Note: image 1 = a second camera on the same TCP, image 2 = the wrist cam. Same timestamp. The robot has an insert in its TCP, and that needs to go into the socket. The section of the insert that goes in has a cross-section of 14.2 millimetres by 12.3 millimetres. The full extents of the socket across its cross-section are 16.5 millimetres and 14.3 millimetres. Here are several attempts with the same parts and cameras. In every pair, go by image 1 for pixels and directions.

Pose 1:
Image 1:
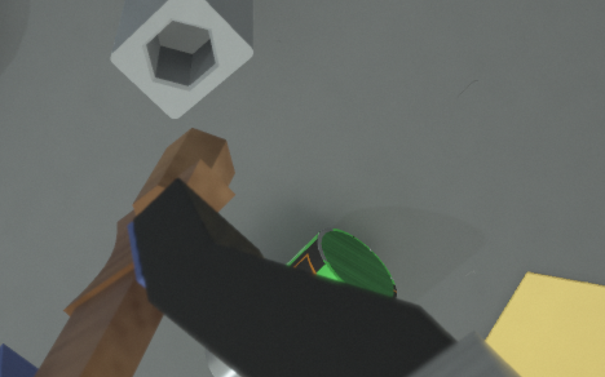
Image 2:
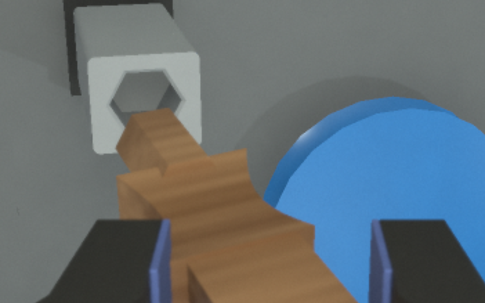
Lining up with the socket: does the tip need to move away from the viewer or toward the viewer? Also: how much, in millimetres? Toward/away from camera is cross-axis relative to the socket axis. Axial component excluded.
toward, 0.8 mm

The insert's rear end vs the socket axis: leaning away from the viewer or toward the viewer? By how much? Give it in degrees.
away, 2°

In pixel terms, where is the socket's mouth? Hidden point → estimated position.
(180, 55)

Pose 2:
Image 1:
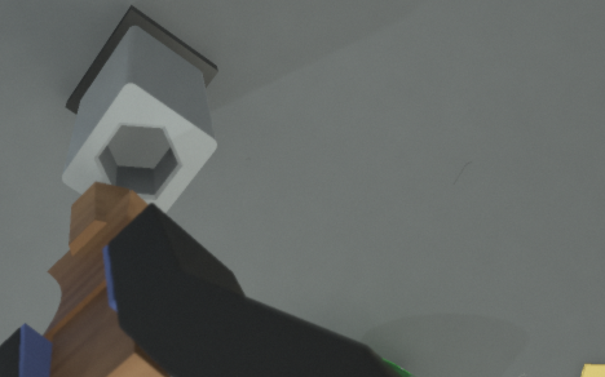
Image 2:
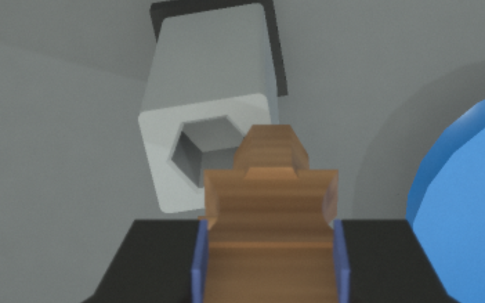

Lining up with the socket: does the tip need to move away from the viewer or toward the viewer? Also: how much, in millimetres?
toward, 9.9 mm

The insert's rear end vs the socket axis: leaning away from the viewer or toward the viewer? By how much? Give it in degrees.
away, 1°

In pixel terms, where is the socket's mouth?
(138, 161)
